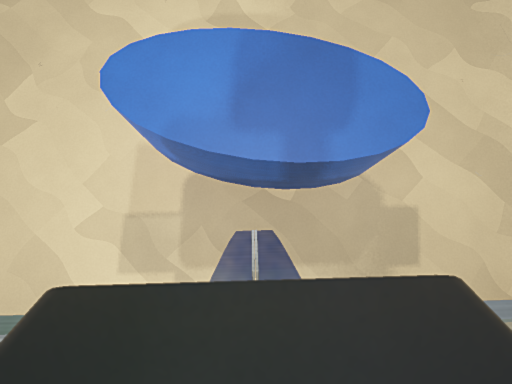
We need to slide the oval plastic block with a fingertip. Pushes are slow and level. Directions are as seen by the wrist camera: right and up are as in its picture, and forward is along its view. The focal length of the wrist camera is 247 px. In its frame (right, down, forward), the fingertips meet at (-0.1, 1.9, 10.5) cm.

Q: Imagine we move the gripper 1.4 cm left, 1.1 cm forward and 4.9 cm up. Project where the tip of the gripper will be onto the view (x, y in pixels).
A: (224, 127)

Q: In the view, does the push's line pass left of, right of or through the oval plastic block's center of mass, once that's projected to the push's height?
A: Left of it

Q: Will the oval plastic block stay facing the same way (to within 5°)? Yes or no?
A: No
